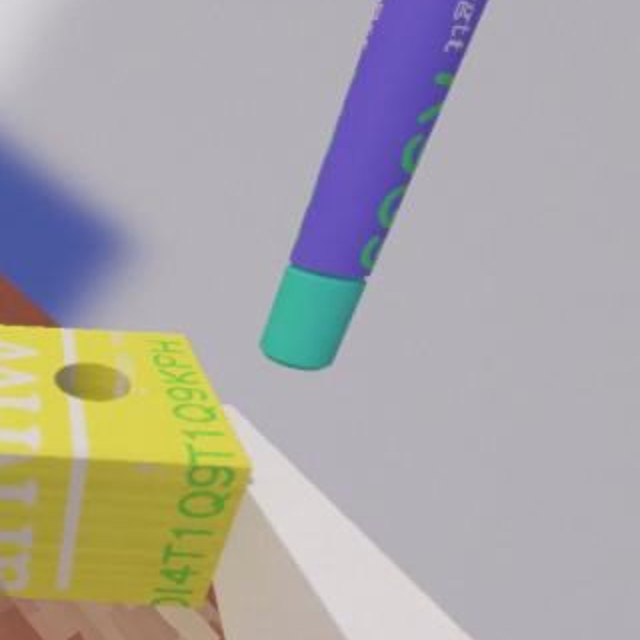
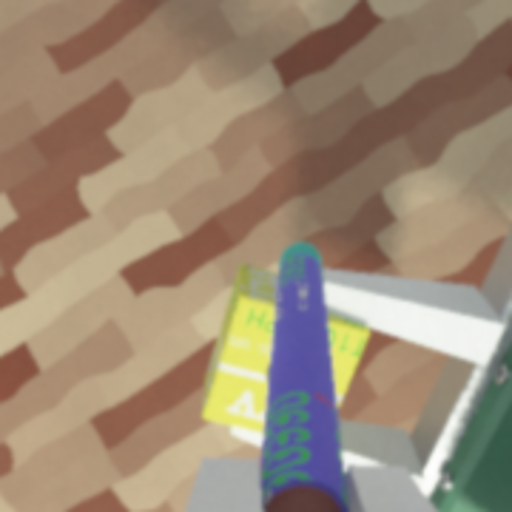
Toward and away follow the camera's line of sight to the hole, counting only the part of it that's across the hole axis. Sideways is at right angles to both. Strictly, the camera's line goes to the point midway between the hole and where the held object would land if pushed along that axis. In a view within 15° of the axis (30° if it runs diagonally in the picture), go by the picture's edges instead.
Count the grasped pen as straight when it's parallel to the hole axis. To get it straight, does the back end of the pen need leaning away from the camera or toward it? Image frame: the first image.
Toward the camera
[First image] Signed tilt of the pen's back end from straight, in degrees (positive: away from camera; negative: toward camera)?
+6°
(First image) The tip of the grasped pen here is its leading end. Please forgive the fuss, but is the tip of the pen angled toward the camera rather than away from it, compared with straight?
Yes
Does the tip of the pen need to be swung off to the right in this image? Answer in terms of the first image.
Yes.
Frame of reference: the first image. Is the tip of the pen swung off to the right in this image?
No.
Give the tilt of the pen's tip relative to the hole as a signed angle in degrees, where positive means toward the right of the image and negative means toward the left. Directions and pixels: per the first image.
-2°
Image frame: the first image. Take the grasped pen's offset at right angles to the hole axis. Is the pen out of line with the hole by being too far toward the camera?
No
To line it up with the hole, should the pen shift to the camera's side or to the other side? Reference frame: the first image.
the camera's side
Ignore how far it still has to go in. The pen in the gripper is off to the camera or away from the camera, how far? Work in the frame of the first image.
Away from the camera, 16 mm.
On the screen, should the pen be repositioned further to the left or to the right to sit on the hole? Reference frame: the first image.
It should be repositioned further to the left.
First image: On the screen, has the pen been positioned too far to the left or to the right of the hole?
It has been positioned too far to the right.
